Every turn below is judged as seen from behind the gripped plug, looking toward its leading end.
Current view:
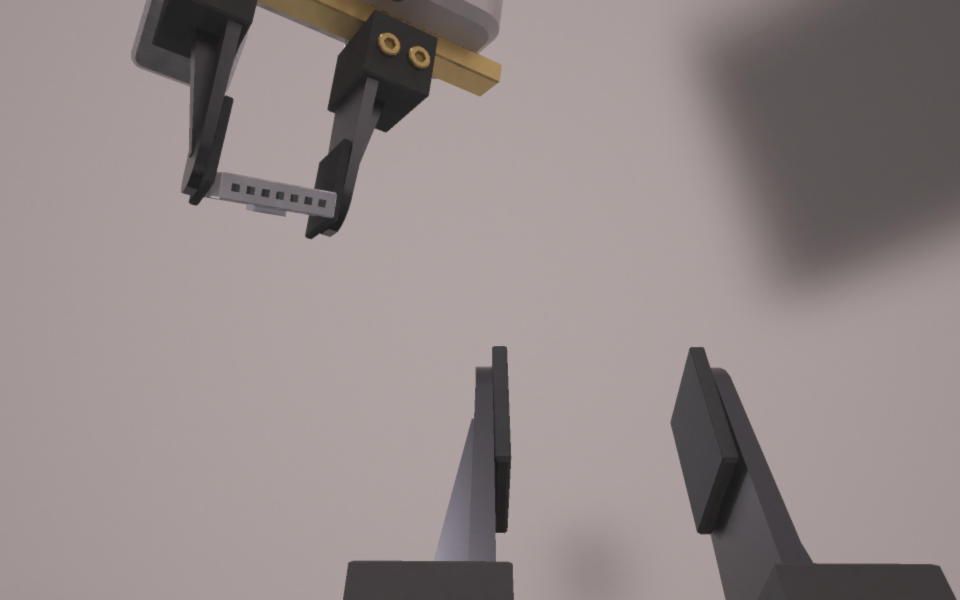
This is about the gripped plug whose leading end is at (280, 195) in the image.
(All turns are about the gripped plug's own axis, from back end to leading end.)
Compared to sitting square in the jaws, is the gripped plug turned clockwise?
Yes
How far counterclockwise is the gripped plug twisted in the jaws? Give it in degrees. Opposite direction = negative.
-7
